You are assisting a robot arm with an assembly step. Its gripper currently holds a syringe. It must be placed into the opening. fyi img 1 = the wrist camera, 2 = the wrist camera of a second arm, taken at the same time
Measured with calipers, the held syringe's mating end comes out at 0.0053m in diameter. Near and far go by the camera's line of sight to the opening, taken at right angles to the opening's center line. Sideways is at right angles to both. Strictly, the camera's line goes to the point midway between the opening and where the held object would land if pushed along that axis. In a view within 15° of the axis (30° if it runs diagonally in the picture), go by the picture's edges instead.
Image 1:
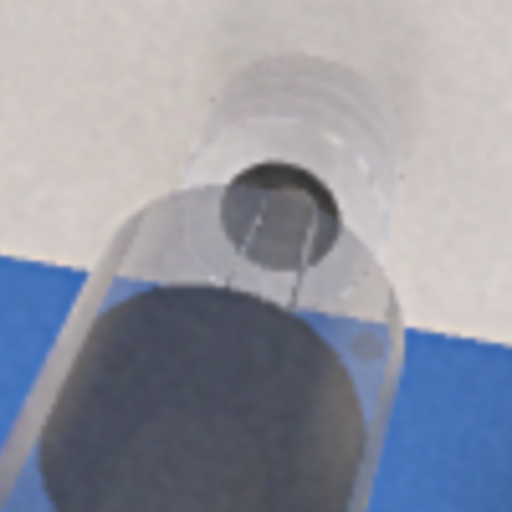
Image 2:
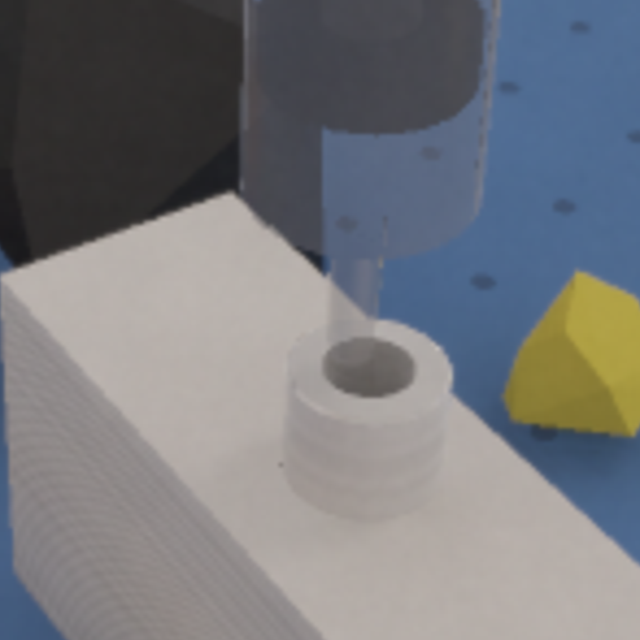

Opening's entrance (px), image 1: [280, 217]
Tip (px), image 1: [291, 212]
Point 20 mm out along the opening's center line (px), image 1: [236, 337]
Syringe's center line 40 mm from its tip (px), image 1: [191, 477]
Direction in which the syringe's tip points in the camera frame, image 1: [0.00, -0.56, 0.83]
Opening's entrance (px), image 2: [368, 367]
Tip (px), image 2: [350, 351]
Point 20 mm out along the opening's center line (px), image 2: [379, 203]
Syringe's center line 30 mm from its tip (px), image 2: [365, 96]
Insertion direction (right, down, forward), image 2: [0.03, 0.82, 0.57]
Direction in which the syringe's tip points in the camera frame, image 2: [0.03, 0.82, 0.58]
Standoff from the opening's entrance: 2 mm
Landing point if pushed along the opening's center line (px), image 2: [349, 367]
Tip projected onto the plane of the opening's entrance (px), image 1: [295, 201]
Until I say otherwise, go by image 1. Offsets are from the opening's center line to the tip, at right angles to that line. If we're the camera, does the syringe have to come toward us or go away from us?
away from us
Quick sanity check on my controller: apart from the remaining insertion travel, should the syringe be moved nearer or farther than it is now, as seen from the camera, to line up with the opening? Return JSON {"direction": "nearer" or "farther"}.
{"direction": "farther"}
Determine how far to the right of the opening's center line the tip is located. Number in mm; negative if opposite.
1
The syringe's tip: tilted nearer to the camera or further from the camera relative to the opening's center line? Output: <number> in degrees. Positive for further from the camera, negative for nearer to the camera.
0
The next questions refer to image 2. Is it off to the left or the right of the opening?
left
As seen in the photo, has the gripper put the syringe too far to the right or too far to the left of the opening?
It has put it too far to the left.
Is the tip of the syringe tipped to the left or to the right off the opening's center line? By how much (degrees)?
0°
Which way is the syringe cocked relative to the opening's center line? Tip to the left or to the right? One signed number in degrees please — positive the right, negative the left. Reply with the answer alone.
0
